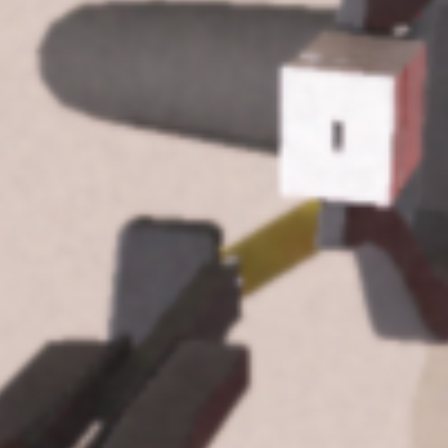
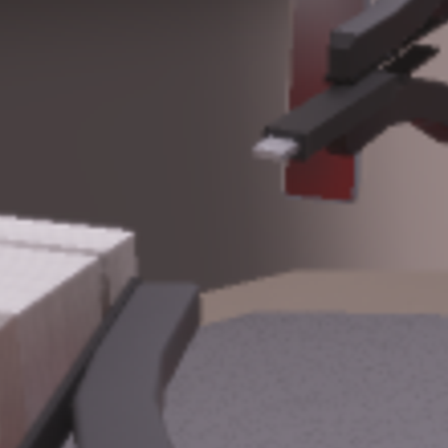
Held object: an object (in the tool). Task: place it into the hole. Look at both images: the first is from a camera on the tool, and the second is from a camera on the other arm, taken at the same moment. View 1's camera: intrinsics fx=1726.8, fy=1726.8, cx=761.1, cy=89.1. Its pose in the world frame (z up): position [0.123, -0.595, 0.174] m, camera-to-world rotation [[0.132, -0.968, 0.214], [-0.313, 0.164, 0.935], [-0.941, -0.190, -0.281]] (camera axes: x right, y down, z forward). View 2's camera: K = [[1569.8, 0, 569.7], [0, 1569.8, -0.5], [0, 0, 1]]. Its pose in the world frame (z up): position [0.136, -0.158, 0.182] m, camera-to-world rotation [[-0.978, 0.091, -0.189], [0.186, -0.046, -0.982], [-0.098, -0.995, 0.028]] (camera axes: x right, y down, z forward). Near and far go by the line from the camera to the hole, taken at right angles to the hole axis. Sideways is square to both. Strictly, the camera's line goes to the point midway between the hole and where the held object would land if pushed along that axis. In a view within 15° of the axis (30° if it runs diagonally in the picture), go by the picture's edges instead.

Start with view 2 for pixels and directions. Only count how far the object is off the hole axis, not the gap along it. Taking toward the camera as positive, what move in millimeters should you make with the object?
-3.8 mm

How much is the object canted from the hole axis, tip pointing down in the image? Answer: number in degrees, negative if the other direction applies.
-1

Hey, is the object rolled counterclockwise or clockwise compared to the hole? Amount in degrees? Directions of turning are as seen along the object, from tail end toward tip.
Can't tell exactly from this view: somewhere between 5 deg clockwise and 26 deg counterclockwise. A closer look or another angle would help.

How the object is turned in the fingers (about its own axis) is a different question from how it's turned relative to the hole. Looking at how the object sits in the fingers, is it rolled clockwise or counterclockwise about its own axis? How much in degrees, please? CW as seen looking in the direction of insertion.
Can't tell exactly from this view: somewhere between 9 deg clockwise and 21 deg counterclockwise. I'd look again from closer, or from another side.

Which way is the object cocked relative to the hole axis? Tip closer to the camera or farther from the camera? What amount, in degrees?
Farther, 1 deg
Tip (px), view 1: (235, 273)
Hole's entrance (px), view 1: (338, 137)
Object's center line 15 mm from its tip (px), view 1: (195, 327)
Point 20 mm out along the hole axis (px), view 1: (301, 181)
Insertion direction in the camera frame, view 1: [0.00, -0.26, 0.97]
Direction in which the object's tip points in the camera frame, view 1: [0.00, -0.29, 0.96]
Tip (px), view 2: (268, 154)
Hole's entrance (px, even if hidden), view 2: (66, 286)
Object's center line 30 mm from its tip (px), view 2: (358, 96)
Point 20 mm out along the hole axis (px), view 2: (156, 223)
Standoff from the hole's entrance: 44.1 mm
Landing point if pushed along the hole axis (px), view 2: (94, 278)
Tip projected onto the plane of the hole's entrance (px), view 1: (327, 160)
